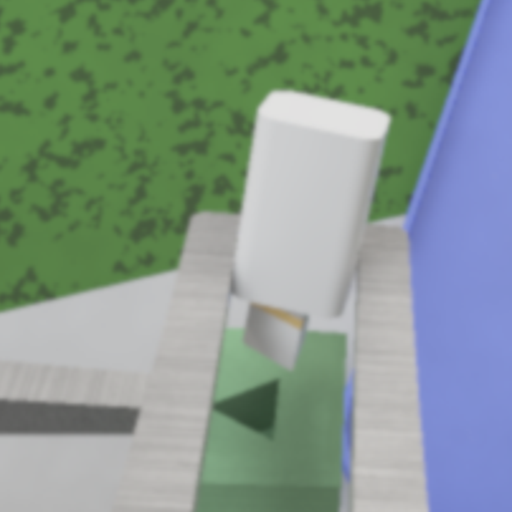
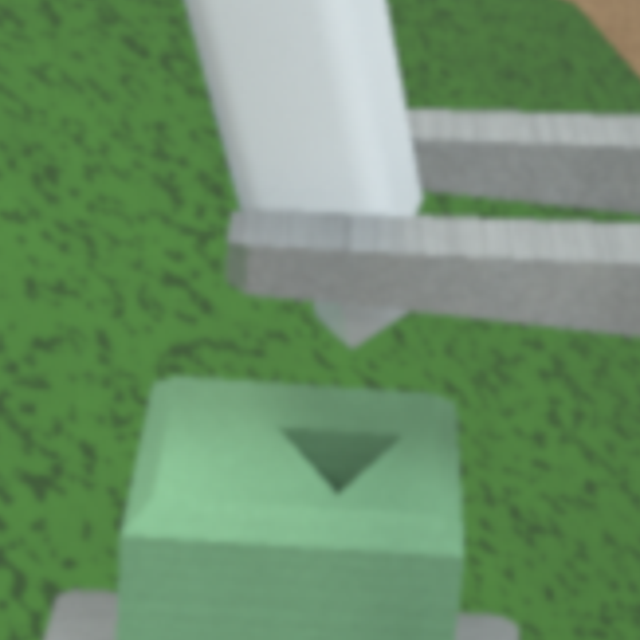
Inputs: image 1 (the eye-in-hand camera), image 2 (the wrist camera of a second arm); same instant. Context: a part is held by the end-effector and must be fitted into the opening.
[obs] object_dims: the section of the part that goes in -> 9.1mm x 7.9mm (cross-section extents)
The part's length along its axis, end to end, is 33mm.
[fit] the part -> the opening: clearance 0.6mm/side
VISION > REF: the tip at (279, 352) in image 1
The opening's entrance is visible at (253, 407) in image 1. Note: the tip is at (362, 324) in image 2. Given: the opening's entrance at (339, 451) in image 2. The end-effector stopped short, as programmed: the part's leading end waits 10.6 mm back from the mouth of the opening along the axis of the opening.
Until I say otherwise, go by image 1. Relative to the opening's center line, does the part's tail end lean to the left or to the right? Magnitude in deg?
right, 8°
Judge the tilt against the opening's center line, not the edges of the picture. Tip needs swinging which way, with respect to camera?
Away from the camera.
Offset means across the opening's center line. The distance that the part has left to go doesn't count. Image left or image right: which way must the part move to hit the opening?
Image left
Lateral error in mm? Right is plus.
3 mm
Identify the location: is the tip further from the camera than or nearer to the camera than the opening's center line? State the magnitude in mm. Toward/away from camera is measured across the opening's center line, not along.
nearer, 1 mm
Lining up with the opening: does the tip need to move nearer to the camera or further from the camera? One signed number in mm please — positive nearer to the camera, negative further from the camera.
-1
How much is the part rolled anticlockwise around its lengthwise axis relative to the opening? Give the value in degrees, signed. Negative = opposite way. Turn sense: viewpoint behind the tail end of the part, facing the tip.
-9
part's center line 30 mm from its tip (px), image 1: (321, 135)
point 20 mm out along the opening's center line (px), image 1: (258, 288)
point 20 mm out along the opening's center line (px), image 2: (357, 244)
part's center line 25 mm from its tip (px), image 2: (300, 48)
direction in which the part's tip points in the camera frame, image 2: [0.20, 0.96, 0.21]
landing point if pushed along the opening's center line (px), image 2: (352, 431)
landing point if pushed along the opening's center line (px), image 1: (276, 414)
